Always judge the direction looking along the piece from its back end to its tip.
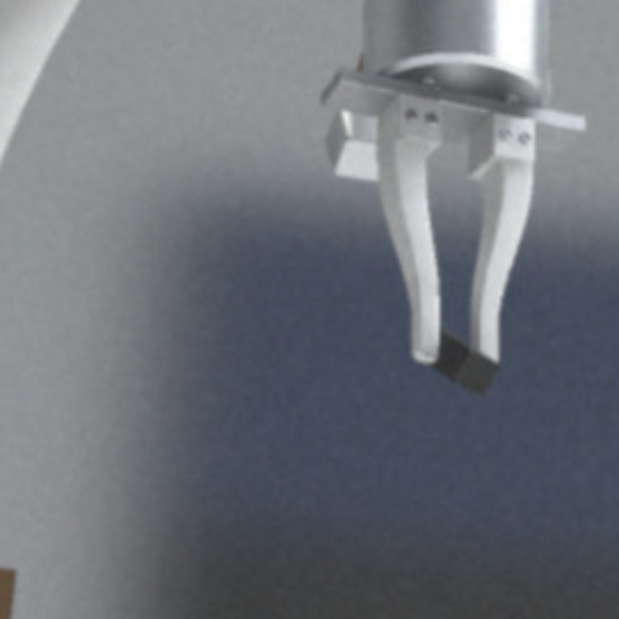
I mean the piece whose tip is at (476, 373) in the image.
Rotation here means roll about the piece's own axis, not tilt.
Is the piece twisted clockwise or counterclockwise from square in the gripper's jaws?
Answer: Counterclockwise
